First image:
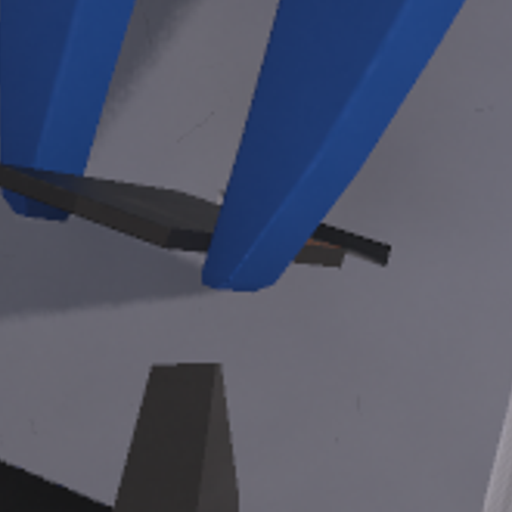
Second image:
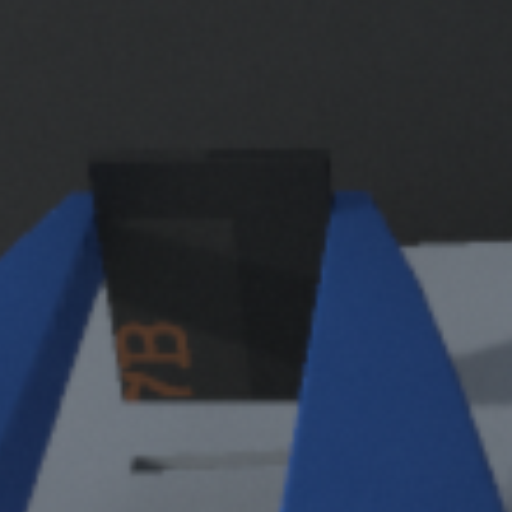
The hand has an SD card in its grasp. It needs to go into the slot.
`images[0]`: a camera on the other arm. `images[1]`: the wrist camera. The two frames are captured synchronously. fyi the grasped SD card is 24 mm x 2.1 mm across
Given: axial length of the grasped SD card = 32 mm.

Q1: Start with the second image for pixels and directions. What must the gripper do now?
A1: Swing the SD card's tail end 5 deg to the far side, pivoting on its leading end. Then slide it straight in.
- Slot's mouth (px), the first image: (300, 227)
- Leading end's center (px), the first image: (259, 228)
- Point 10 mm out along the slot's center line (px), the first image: (252, 229)
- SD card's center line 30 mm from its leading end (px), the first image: (87, 205)
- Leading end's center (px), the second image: (235, 397)
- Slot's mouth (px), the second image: (242, 459)
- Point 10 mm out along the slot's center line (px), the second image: (231, 385)
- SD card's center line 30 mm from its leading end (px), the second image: (209, 170)
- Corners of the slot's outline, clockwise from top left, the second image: (134, 456), (353, 446), (351, 462), (129, 472)
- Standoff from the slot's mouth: 8.3 mm
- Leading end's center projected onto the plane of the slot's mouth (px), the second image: (244, 459)
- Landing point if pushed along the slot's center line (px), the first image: (299, 227)
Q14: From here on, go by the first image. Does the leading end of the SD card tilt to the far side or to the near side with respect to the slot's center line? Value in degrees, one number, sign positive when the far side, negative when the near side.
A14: -1
